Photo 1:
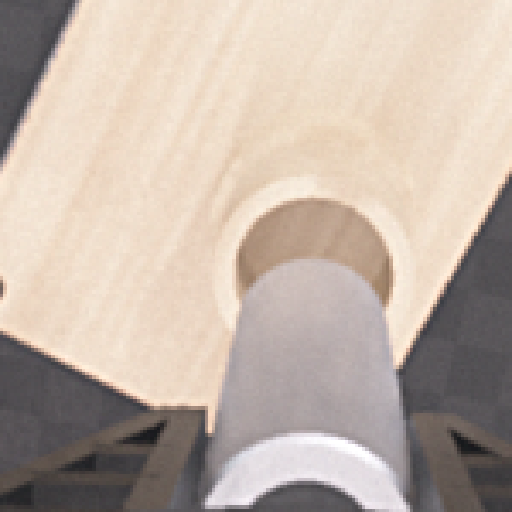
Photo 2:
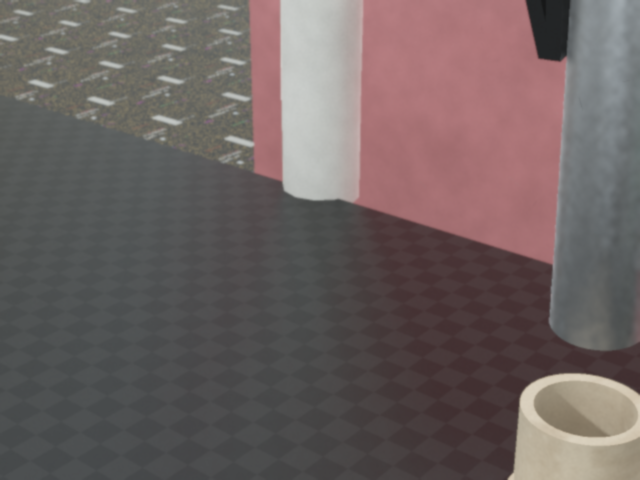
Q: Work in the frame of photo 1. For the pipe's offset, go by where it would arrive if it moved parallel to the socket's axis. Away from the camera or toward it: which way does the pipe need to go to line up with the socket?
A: toward

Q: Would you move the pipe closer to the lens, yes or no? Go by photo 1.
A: Yes

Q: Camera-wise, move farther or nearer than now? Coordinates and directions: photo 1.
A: Nearer

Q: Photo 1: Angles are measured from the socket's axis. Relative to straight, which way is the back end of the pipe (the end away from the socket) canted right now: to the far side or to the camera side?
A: Camera side
